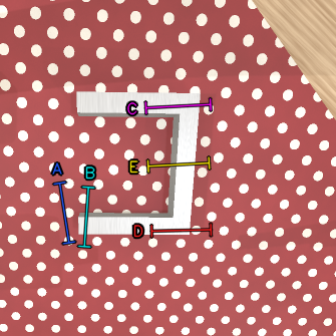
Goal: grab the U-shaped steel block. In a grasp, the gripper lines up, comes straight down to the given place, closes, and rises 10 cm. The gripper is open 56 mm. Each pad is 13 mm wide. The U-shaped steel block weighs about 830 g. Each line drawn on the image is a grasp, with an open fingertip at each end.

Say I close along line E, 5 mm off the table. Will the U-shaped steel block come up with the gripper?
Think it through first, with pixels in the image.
Open fingertips: (148, 166) and (209, 163)
Way in: clear.
The fingers overlap it by 19 mm from their tips.
Width at the pads: 16 mm
Once gripped, the pads press on it head-on.
Weight: about 830 g
Center of mass: (149, 167), 30 mm horizontally from the middle of where it's gripped
The pads can hold that.
Answer: Yes.
